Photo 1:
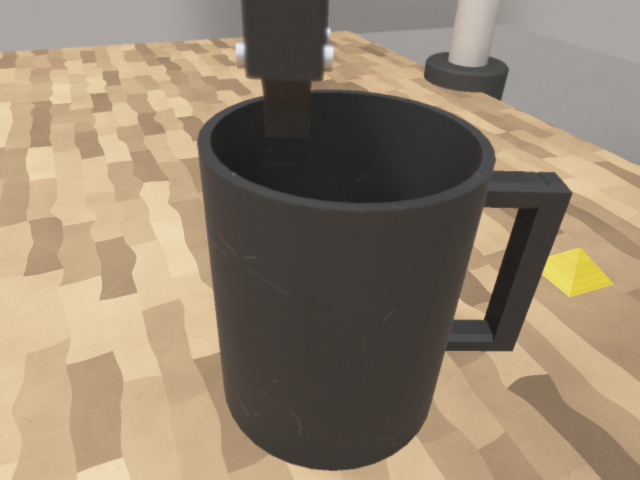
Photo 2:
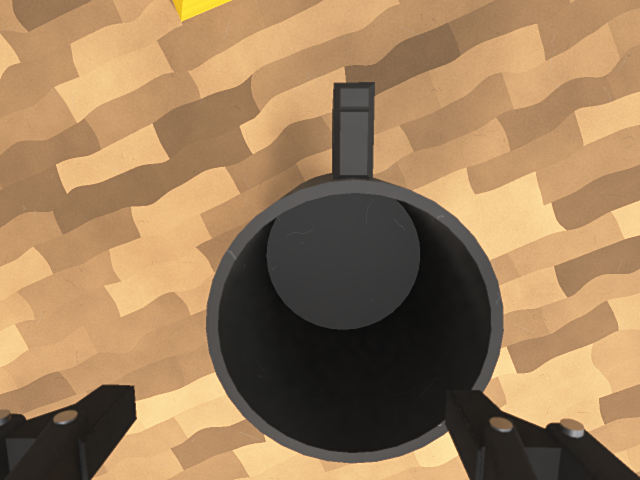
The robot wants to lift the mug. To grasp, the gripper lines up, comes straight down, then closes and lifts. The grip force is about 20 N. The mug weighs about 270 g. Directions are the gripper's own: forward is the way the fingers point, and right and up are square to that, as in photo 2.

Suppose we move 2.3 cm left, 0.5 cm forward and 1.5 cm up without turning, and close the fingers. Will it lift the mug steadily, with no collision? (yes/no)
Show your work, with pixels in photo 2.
Open fingertips: (56, 340) and (356, 343)
Their height above the table: 11.1 cm
Way in: clear.
Between the pads: nothing. They close 0.7 cm short of it.
Answer: no
